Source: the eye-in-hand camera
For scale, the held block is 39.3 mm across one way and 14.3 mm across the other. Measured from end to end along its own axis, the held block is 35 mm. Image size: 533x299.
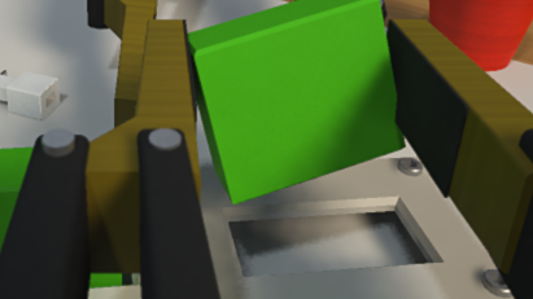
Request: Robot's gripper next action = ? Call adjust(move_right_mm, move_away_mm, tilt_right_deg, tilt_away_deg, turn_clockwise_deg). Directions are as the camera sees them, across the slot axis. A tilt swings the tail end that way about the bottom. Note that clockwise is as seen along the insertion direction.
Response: adjust(6.0, 2.6, 17, -4, 5)
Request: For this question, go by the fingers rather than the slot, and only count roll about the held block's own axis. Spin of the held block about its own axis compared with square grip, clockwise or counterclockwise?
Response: counterclockwise
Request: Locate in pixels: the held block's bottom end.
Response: (307, 163)
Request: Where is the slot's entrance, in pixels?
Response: (325, 233)
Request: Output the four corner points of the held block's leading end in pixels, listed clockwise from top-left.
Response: (220, 176), (371, 126), (400, 150), (236, 204)
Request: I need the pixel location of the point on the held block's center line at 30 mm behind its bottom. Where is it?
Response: (280, 39)
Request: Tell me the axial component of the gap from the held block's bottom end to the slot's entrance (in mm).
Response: 20.7 mm
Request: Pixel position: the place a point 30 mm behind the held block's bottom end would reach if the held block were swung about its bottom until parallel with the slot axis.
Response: (322, 43)
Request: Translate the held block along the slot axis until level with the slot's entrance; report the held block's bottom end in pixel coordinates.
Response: (298, 235)
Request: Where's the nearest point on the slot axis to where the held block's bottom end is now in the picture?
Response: (336, 161)
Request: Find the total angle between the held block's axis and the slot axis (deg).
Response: 17.3°
